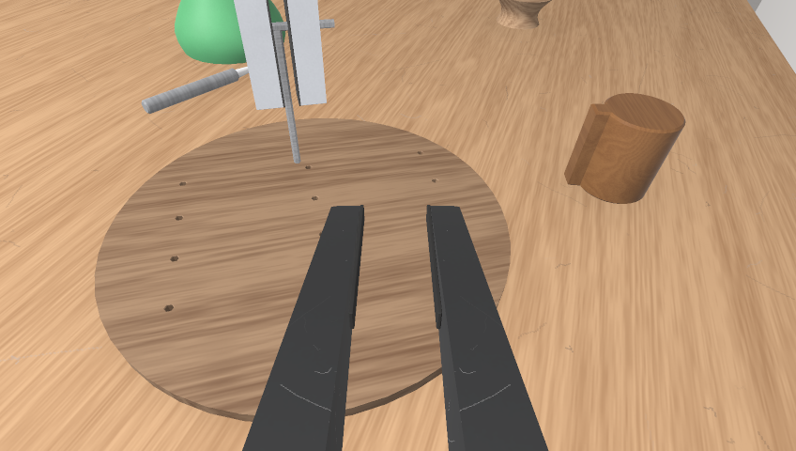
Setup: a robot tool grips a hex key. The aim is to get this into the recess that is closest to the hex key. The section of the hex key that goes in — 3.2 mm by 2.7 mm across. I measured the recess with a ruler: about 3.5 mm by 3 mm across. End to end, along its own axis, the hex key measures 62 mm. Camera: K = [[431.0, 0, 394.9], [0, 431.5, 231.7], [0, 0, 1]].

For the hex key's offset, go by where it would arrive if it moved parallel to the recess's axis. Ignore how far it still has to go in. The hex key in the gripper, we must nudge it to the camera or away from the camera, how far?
Away from the camera, 3.4 mm.
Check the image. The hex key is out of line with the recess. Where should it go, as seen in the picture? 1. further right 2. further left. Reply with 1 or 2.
1
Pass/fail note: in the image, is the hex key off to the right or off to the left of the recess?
Off to the left
